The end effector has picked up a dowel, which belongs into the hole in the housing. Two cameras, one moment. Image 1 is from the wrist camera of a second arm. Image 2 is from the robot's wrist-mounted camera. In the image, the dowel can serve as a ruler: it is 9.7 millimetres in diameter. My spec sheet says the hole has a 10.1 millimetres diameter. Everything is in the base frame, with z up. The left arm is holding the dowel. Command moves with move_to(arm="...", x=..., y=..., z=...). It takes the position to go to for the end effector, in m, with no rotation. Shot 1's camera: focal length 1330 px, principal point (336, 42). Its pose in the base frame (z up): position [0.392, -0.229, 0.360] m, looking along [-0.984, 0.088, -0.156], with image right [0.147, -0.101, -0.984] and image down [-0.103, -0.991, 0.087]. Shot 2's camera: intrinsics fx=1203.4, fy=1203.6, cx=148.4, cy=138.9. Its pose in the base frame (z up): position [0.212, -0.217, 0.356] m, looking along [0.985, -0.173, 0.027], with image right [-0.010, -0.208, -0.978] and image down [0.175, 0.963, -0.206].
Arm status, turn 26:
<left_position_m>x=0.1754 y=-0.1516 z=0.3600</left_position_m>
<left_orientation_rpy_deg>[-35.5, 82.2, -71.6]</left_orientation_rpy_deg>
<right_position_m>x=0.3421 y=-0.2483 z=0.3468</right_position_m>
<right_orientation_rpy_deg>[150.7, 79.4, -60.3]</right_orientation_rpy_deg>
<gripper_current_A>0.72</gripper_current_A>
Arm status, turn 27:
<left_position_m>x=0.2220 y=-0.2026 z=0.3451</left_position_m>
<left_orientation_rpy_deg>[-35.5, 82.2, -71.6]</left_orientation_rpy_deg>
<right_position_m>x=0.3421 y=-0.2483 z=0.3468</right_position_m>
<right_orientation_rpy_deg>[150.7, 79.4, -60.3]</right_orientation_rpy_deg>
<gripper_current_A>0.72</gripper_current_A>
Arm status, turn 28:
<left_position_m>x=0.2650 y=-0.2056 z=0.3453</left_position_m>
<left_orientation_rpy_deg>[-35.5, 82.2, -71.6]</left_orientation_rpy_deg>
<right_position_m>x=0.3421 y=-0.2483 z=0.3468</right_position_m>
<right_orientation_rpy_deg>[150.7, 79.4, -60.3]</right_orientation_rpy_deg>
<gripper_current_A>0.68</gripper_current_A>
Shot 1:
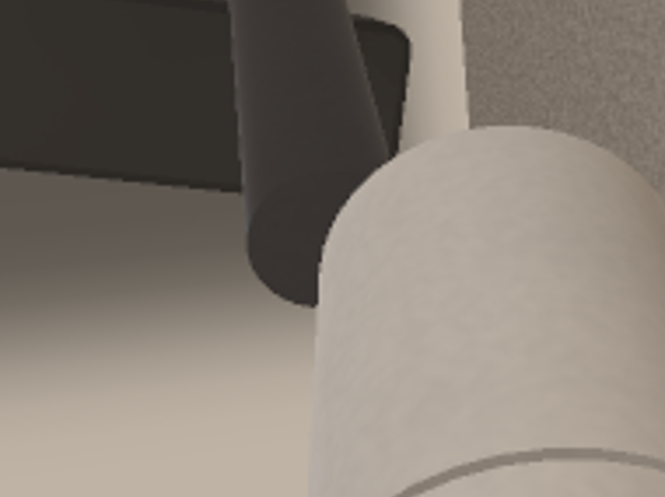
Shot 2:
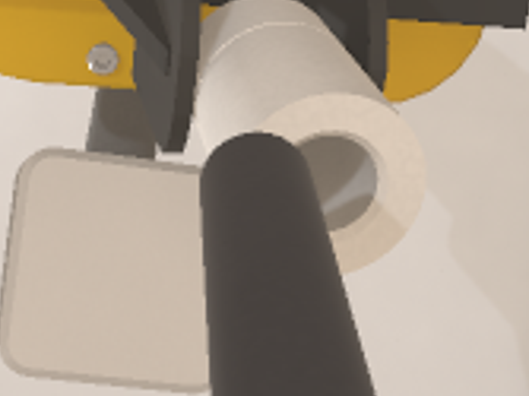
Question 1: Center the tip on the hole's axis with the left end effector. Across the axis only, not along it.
move_to(arm="left", x=0.2680, y=-0.2041, z=0.3362)
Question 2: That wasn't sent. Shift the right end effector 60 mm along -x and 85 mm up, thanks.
move_to(arm="right", x=0.2821, y=-0.2483, z=0.4318)
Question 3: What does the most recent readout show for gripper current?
0.68 A
